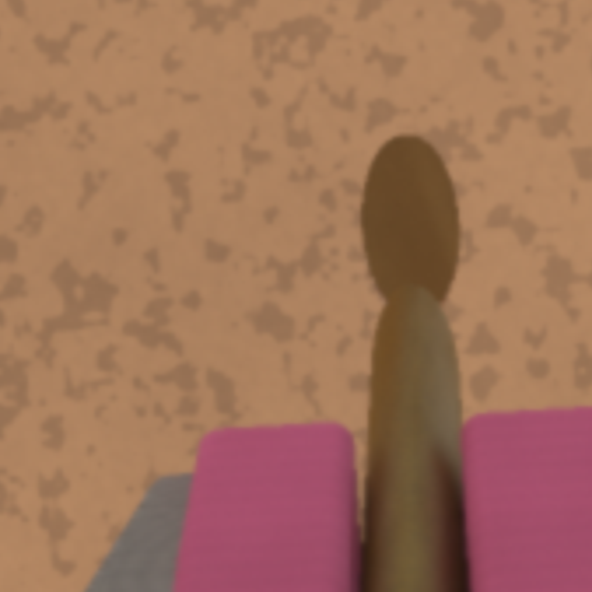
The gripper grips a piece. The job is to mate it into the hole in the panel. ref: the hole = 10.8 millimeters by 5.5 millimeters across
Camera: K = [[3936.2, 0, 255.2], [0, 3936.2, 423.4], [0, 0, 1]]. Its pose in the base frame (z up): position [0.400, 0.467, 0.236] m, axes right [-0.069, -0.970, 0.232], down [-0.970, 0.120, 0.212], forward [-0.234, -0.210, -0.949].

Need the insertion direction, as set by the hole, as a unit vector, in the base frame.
[0.00, -0.27, -0.96]

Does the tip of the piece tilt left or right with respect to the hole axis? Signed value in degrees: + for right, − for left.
0.2

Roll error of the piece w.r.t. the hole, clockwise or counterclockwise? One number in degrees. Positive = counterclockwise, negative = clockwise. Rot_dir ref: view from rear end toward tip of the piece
0.0

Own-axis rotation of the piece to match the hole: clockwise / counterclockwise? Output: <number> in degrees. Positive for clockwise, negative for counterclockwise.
0.0

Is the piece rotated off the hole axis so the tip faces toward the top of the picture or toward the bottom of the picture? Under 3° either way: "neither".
neither

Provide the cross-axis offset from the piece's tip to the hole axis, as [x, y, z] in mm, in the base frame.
[0.5, 0.1, 0.0]
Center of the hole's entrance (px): (410, 228)
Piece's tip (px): (415, 381)
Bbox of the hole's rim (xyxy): [361, 135, 460, 320]
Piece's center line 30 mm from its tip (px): (415, 551)
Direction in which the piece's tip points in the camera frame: [0.04, -0.24, 0.97]
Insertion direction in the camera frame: [0.04, -0.24, 0.97]

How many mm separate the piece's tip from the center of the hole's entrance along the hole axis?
Hard to tell from nearly end-on: roughly 28 to 51 mm. A look from the side would settle it.
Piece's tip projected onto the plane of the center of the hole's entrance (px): (413, 237)
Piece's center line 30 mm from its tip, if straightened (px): (418, 551)
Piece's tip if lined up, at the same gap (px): (412, 371)
